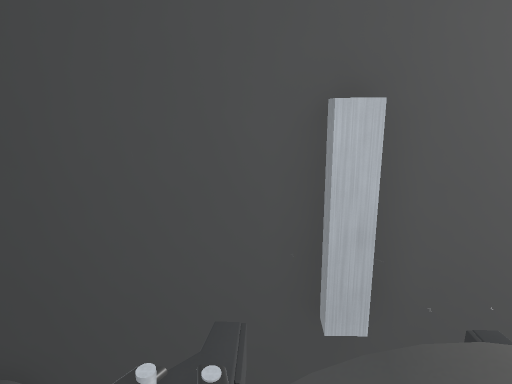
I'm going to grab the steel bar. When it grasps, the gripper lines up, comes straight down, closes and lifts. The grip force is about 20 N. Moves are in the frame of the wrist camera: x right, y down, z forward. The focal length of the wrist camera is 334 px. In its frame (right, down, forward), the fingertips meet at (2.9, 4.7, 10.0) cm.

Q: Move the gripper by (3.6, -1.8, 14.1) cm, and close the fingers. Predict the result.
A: It's held firmly, and lifts cleanly.

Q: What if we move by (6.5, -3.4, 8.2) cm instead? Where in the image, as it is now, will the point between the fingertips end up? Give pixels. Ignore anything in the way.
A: (428, 216)

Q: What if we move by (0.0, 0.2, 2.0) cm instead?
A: (336, 329)

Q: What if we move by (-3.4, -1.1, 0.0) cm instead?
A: (240, 312)

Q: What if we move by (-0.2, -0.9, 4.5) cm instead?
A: (318, 279)
